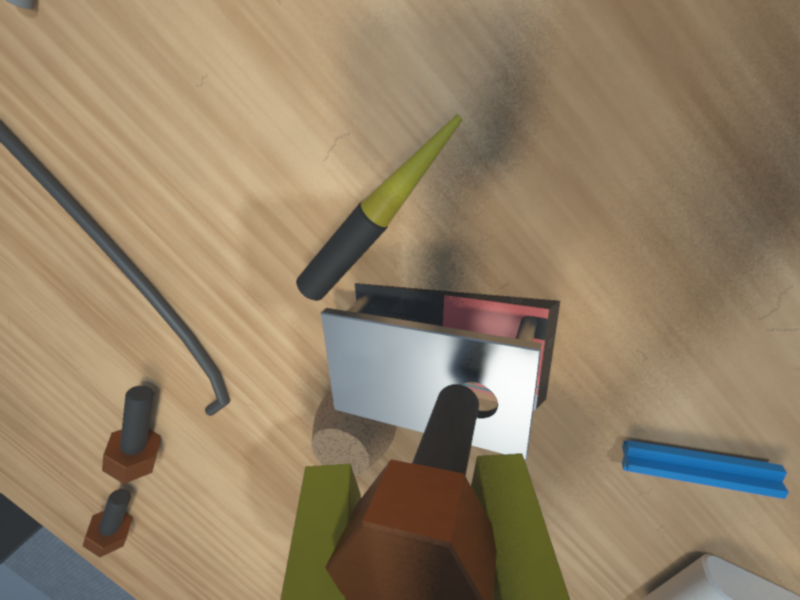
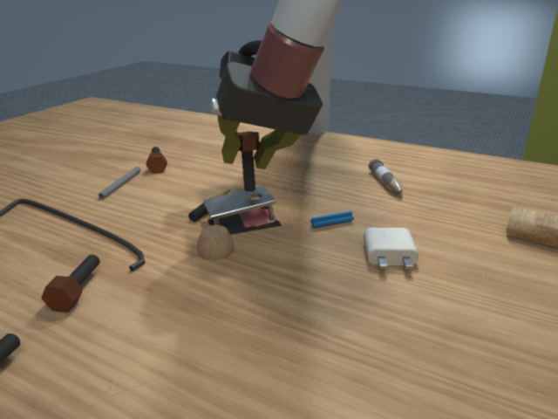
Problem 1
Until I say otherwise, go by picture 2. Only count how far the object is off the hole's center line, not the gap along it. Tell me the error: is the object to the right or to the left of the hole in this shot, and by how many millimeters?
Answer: To the left, 4.6 millimeters

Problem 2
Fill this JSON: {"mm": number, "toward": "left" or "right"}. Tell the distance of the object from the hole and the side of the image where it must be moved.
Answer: {"mm": 4.6, "toward": "right"}

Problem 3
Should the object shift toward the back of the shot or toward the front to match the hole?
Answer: Toward the front

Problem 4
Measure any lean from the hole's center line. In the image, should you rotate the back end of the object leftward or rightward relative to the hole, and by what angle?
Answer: Leftward, 4.2°

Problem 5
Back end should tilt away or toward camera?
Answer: toward
